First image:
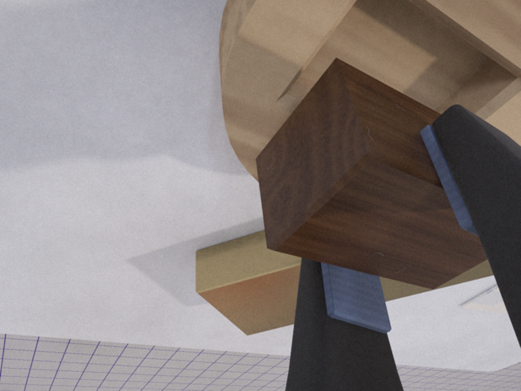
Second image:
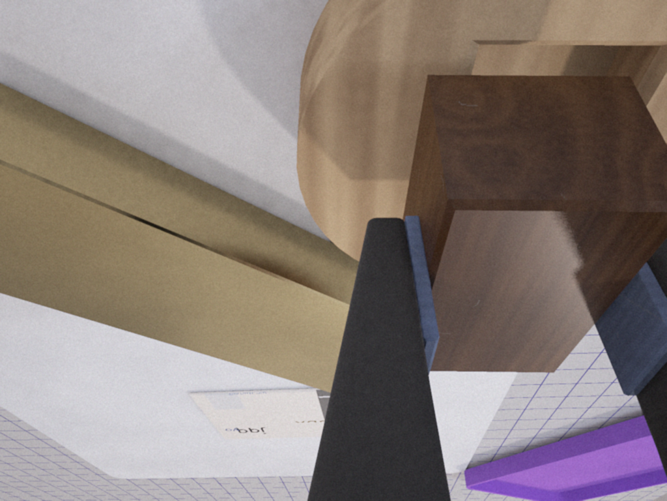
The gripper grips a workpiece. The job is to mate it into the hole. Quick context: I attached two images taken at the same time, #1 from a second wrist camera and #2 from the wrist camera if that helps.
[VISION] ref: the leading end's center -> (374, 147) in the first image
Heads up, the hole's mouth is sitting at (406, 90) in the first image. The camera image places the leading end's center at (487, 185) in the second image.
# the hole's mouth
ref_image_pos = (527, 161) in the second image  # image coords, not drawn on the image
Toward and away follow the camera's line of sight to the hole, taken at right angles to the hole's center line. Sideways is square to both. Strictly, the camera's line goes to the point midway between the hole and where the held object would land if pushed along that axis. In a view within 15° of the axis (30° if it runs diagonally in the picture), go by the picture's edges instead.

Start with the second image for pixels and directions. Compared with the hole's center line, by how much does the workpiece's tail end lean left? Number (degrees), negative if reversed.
1

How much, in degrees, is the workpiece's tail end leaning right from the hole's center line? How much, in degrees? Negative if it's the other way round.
-1

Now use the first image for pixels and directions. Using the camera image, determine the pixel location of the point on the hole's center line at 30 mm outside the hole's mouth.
(460, 189)

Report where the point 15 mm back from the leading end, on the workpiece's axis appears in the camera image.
(394, 198)

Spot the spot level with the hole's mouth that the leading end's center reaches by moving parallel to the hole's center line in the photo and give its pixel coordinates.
(362, 117)

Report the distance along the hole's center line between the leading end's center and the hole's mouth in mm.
10.5 mm

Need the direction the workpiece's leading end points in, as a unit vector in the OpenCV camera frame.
[-0.09, -0.77, 0.63]

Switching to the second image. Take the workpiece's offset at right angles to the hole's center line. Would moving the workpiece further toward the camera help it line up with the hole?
No

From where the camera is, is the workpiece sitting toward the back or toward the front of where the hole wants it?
front

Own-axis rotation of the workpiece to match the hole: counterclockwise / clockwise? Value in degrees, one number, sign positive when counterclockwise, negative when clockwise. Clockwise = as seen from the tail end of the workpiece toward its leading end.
0

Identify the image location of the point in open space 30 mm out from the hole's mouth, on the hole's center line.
(569, 294)

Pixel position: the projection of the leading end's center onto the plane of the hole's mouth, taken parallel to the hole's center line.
(477, 145)
